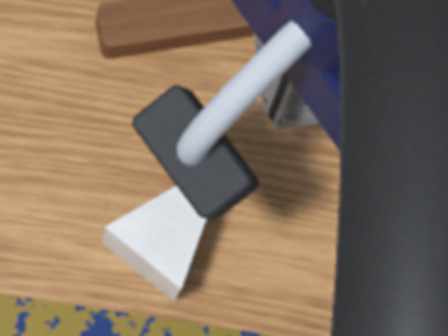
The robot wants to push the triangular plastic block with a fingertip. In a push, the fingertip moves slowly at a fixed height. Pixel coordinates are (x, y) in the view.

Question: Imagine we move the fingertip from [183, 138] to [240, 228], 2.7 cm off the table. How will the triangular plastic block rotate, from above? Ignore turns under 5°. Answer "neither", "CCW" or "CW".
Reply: CW

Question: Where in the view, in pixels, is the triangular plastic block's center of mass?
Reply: [168, 231]
